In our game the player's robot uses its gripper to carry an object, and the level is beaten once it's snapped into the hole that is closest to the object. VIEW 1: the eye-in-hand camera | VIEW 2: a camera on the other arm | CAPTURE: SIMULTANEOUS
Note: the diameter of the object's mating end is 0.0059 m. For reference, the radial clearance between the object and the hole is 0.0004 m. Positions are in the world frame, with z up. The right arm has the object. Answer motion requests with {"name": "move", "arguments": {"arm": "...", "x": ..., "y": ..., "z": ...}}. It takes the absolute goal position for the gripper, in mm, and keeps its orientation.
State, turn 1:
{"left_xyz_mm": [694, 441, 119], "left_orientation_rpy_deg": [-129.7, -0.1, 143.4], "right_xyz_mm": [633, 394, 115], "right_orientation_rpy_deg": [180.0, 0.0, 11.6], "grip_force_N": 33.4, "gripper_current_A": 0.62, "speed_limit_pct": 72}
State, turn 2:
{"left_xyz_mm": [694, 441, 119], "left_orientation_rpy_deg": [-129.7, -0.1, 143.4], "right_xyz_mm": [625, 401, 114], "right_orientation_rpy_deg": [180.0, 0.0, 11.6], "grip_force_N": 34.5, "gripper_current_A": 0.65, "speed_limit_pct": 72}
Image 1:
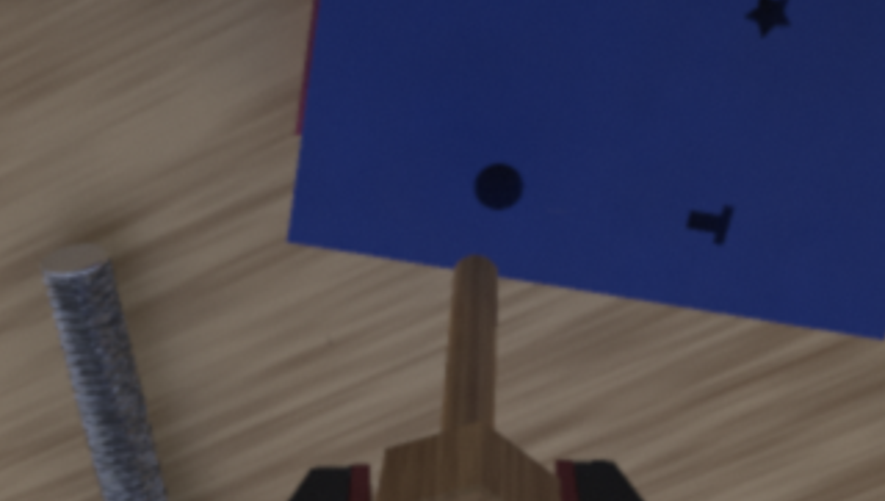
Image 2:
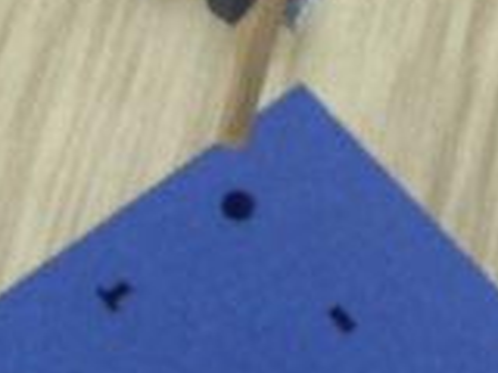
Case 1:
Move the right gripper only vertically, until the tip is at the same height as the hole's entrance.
{"name": "move", "arguments": {"arm": "right", "x": 625, "y": 401, "z": 100}}
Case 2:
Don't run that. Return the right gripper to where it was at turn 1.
{"name": "move", "arguments": {"arm": "right", "x": 633, "y": 394, "z": 115}}
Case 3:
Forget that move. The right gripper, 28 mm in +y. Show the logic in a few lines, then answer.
Now at [625, 401, 114]
Move by [0, 28, 0]
x: 625 + 0 = 625
y: 401 + 28 = 429
z: 114 + 0 = 114
Answer: {"name": "move", "arguments": {"arm": "right", "x": 625, "y": 429, "z": 114}}
